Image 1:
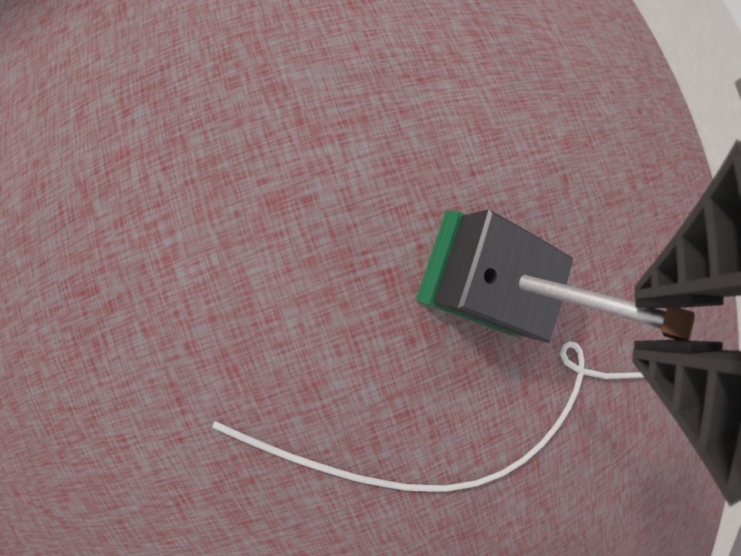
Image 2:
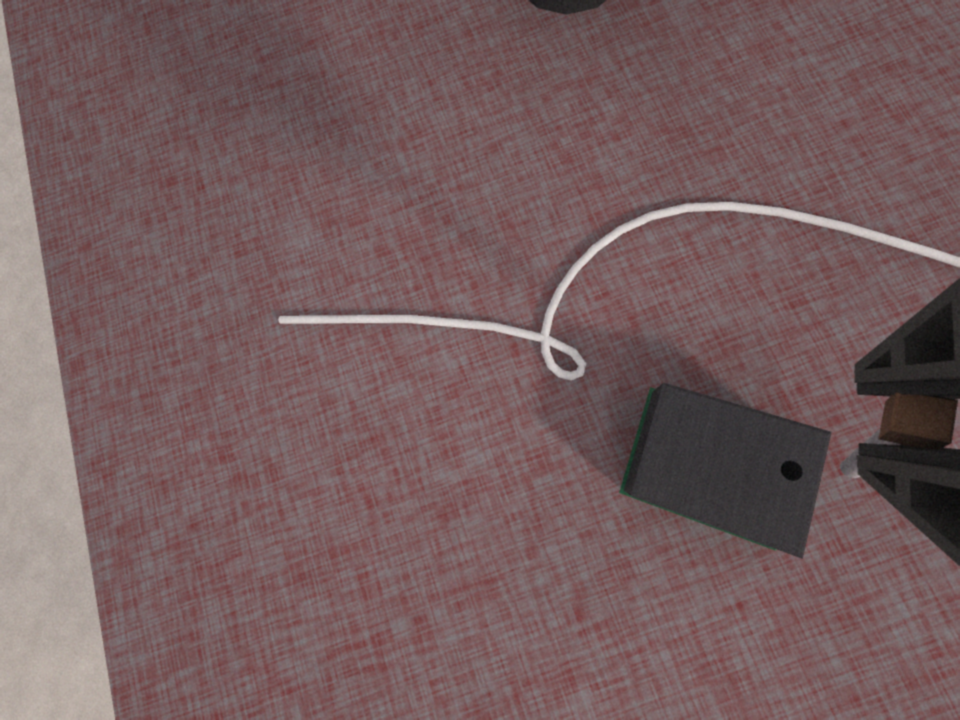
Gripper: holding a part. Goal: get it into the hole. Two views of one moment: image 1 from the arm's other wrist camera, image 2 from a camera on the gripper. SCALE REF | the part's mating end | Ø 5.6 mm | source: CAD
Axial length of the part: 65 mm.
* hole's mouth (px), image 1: (490, 276)
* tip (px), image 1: (523, 282)
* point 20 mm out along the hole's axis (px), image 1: (518, 277)
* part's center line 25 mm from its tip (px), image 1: (581, 297)
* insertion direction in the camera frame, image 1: [-0.28, -0.04, 0.96]
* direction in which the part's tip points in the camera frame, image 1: [-0.55, -0.21, 0.81]
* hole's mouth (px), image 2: (791, 470)
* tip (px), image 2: (851, 468)
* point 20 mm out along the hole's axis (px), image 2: (821, 472)
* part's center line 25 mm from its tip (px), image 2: (871, 453)
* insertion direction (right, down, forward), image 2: [0.21, 0.22, 0.95]
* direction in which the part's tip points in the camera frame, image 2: [0.49, 0.35, 0.80]
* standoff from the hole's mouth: 28.5 mm
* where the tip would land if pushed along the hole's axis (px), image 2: (803, 466)
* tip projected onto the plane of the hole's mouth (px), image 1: (482, 279)

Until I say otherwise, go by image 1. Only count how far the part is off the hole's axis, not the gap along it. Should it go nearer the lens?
No

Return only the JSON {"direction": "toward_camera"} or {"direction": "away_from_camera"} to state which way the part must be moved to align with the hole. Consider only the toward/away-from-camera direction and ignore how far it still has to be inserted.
{"direction": "away_from_camera"}

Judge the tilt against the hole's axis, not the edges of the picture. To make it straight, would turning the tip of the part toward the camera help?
No

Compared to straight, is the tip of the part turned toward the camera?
Yes

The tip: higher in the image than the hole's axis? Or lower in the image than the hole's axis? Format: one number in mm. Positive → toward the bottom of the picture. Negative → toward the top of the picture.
1.7

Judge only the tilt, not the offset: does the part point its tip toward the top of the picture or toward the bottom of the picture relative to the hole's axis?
up

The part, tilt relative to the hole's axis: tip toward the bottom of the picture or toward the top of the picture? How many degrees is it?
up, 8.8 deg

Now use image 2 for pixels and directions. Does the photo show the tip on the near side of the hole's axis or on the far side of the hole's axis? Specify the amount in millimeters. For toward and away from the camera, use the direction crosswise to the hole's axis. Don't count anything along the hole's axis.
far side, 4.1 mm
